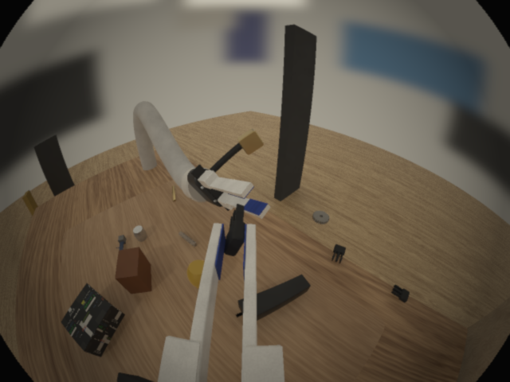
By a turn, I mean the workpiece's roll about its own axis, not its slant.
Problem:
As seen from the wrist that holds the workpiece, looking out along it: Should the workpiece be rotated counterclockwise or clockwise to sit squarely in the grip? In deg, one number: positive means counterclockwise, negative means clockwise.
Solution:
+22
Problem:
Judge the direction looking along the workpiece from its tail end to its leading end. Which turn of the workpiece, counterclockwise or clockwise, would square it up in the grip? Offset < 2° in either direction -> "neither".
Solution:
counterclockwise
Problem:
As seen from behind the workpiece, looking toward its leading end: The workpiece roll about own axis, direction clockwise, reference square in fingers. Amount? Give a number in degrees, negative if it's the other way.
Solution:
+22
